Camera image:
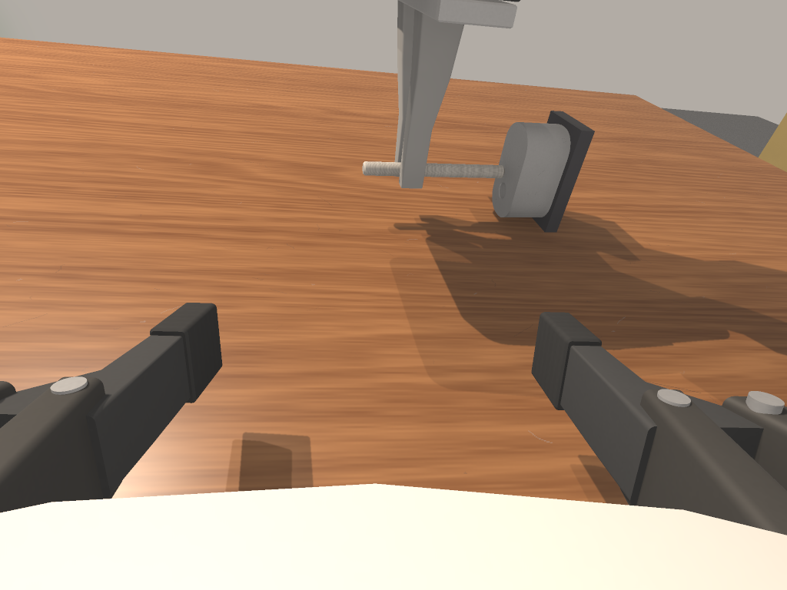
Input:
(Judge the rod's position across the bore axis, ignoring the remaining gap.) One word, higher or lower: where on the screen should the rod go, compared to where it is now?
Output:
lower
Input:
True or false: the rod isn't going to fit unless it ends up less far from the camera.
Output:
False
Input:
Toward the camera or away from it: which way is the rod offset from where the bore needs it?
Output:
Toward
